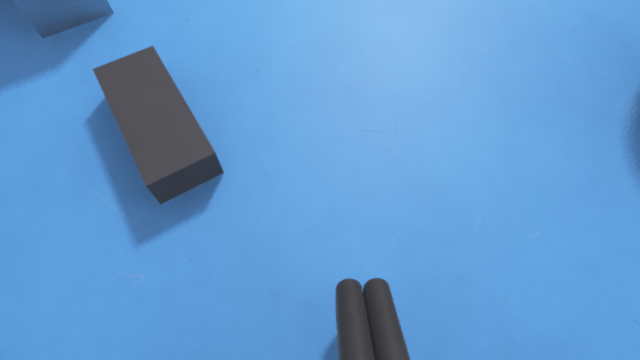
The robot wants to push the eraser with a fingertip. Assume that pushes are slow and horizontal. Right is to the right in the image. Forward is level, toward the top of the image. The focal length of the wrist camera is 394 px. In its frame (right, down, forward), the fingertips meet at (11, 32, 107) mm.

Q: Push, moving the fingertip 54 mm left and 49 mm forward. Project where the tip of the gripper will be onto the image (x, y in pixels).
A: (191, 148)

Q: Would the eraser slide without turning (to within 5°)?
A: Yes.
